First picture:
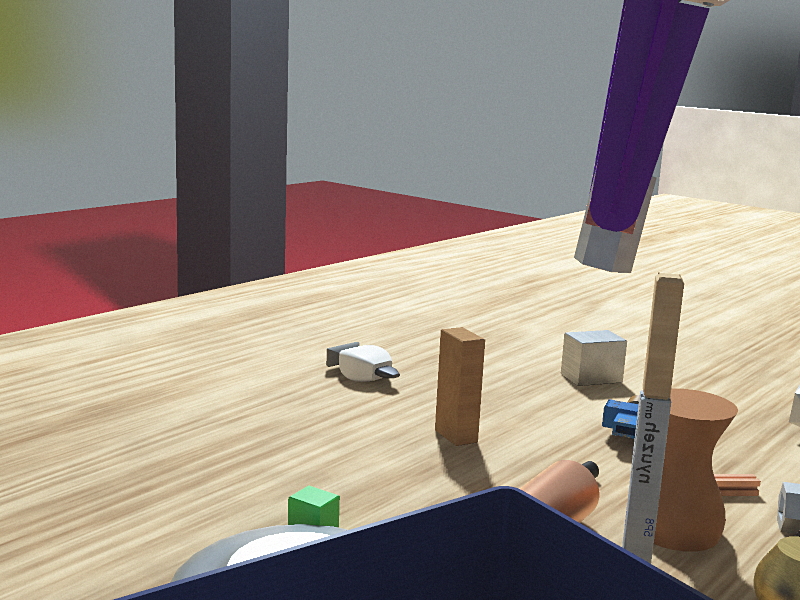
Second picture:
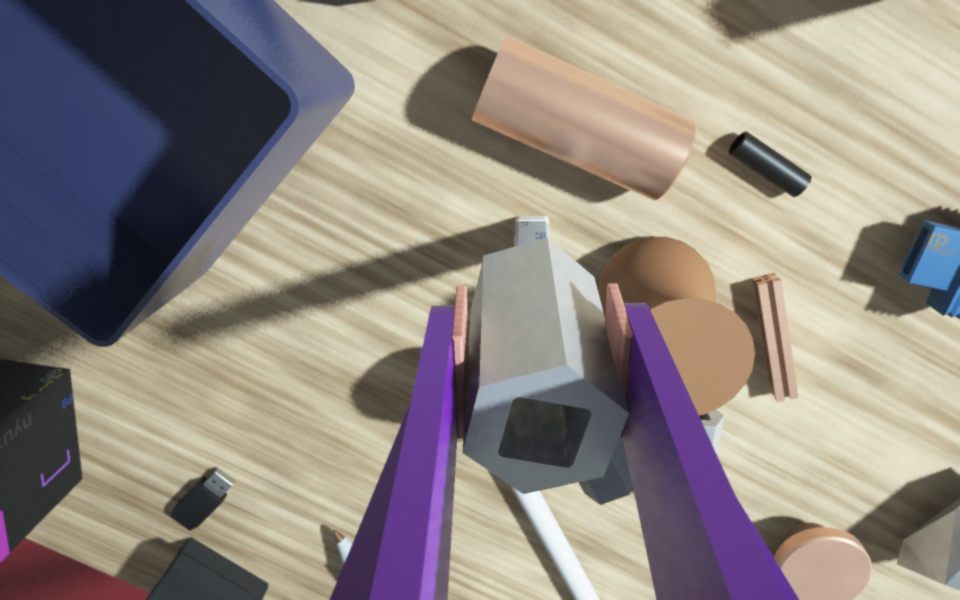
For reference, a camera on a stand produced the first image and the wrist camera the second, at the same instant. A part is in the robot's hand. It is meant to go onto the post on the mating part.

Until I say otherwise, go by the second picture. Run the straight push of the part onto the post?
No. Swing the part's back end 2.8 deg to the left and 8.6 deg toward the viewer, pivoting on its leading end. Turn it 13.3 deg anticlockwise, as seen from its back end. Shift the part 32.2 mm away from the viewer. Then guide it straight on.
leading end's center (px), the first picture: (602, 265)
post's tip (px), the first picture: (670, 275)
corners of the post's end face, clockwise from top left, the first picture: (658, 272), (680, 274), (682, 279), (659, 277)
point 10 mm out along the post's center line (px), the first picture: (672, 255)
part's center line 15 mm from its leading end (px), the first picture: (609, 235)
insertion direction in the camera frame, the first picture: [-0.05, 0.96, 0.26]
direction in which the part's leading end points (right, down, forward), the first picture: [-0.20, 0.95, 0.23]
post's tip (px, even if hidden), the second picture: (530, 414)
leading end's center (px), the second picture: (531, 293)
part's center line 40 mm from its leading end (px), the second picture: (541, 408)
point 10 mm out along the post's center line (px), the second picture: (529, 436)
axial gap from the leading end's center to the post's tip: 2.1 mm
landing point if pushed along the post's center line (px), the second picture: (531, 290)
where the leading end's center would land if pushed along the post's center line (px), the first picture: (601, 269)
